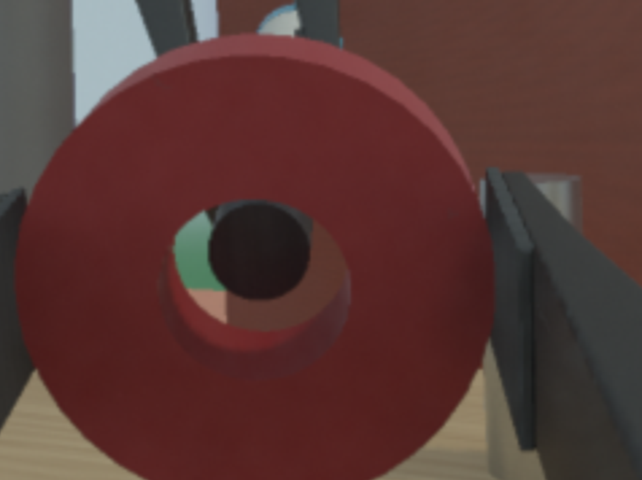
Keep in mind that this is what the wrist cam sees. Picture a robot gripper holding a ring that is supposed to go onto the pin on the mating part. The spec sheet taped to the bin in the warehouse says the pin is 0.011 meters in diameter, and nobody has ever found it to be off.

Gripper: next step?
It's lined up and straight, so slide it straight on.
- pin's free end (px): [258, 252]
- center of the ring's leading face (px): [262, 249]
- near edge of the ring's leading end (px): [303, 37]
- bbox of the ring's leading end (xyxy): [44, 33, 480, 447]
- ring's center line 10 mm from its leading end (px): [255, 286]
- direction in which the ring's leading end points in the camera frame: [0.02, -0.22, 0.97]
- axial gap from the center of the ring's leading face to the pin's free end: 5 mm
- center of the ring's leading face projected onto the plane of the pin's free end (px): [265, 233]
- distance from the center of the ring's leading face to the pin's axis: 2 mm
